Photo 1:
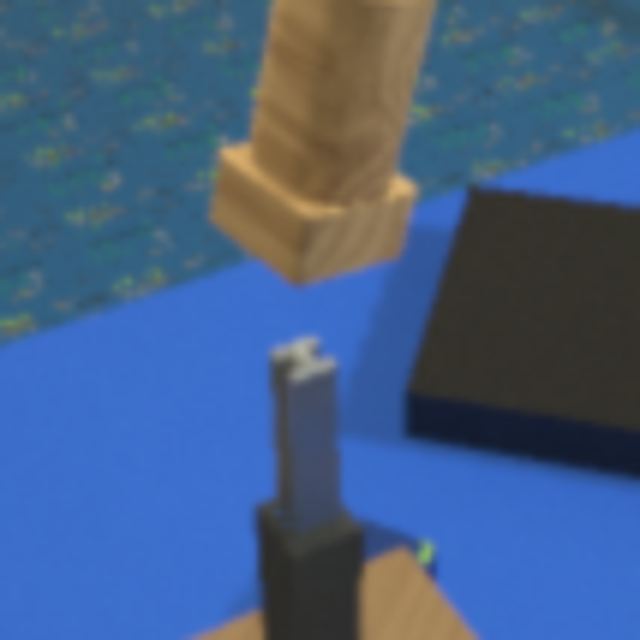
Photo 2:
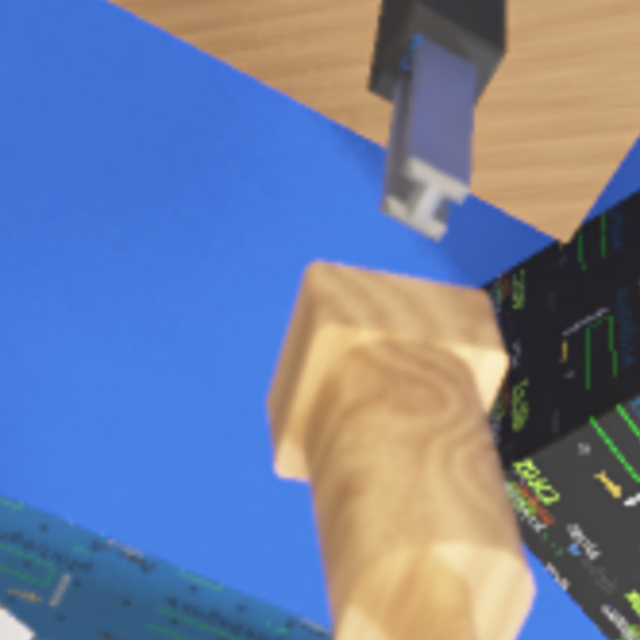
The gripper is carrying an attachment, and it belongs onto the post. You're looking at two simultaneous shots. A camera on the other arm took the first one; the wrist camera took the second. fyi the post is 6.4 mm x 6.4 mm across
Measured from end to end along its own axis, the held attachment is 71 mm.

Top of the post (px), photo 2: (424, 204)
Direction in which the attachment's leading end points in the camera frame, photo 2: [-0.19, -0.74, 0.64]

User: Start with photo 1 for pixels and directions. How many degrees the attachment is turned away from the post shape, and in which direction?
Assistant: 11° counterclockwise

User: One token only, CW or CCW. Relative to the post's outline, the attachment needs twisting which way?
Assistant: CW
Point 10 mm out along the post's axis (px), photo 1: (301, 289)
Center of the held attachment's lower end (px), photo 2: (375, 349)

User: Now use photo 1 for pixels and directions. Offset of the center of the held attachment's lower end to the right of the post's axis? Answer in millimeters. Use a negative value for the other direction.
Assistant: 1
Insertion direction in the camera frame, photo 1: [0.05, 0.80, 0.60]
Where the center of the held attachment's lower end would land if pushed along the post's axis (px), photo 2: (389, 231)
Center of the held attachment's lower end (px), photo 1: (304, 238)
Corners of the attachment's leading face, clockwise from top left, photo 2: (307, 256), (492, 289), (435, 432), (262, 408)

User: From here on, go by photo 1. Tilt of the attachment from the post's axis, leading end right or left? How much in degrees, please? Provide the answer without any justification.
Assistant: Left, 11°

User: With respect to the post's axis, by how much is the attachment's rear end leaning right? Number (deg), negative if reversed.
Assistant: 11
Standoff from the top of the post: 21 mm
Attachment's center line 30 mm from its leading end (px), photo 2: (431, 606)

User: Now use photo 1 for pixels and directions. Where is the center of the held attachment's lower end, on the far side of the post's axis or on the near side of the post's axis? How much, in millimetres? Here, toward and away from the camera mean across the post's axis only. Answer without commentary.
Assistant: Near side, 4 mm

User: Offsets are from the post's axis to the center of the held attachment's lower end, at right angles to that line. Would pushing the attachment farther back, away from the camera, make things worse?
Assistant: No

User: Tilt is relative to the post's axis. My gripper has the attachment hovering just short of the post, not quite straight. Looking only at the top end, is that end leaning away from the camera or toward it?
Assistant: Away from the camera.
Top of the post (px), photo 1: (303, 352)
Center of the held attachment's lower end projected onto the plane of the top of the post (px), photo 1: (308, 376)
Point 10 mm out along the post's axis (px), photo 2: (419, 258)

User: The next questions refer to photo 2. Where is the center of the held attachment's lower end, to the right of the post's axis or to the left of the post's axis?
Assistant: Left
